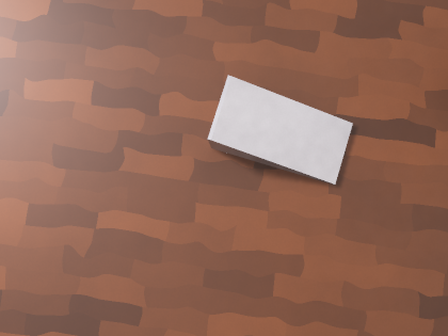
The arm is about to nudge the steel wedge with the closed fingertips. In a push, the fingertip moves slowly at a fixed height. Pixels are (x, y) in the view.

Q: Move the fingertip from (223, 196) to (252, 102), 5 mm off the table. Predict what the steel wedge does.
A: It slides, and turns clockwise by about 45° (seen from above).

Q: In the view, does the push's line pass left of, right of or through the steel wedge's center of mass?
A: Left of it
